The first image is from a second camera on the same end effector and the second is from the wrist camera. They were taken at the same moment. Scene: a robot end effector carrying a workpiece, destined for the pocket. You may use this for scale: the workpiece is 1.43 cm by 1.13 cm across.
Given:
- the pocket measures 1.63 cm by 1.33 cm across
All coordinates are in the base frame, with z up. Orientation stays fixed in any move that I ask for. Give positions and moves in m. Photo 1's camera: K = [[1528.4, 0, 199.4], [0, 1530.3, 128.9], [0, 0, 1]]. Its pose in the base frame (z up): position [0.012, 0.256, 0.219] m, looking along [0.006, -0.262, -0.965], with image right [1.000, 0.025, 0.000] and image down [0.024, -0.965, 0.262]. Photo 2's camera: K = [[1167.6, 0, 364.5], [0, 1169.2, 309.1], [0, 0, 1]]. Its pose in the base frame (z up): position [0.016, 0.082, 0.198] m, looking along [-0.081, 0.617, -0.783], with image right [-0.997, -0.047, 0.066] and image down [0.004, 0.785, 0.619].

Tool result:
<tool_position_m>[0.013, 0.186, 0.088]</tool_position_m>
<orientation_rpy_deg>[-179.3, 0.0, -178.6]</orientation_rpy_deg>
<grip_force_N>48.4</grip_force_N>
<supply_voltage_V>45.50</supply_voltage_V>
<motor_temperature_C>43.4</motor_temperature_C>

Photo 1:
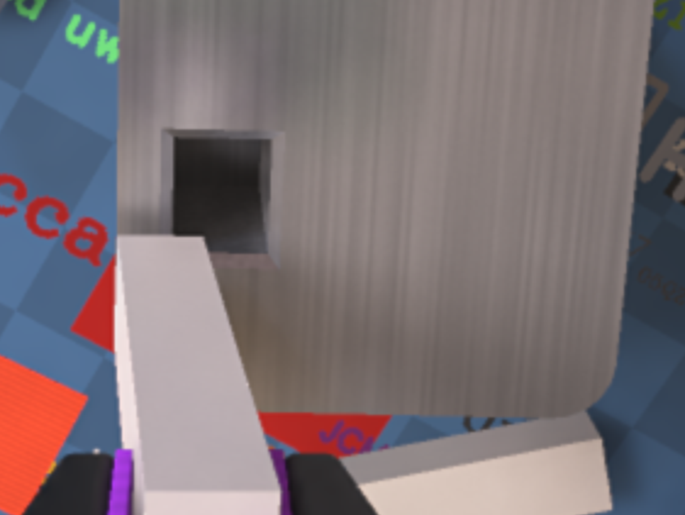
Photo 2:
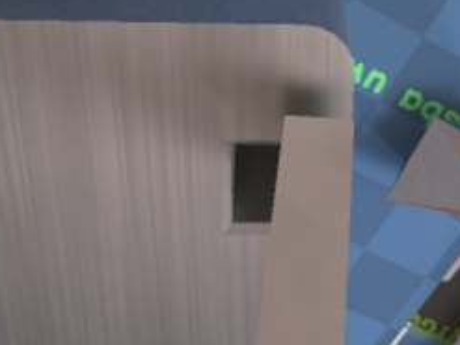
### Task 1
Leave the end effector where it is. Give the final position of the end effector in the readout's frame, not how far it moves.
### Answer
[0.013, 0.186, 0.088]
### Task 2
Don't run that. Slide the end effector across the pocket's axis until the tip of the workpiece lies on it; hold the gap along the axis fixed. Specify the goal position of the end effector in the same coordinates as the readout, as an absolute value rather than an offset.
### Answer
[0.021, 0.197, 0.088]
